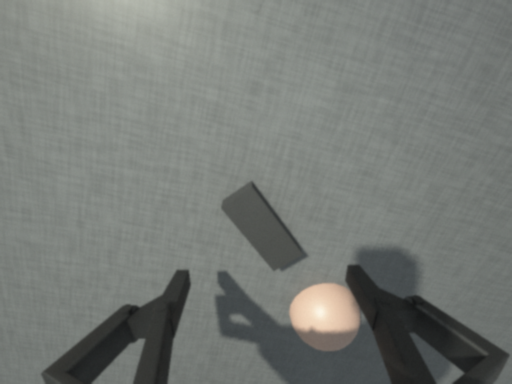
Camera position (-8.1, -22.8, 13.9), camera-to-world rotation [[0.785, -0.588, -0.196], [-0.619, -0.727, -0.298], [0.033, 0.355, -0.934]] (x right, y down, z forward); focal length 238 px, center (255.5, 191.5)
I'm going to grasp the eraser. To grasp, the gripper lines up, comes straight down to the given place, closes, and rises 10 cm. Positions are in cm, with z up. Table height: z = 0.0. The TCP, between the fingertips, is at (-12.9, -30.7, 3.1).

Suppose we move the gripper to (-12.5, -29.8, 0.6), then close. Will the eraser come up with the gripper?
Yes.

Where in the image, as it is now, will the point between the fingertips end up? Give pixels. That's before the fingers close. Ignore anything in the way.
(263, 237)
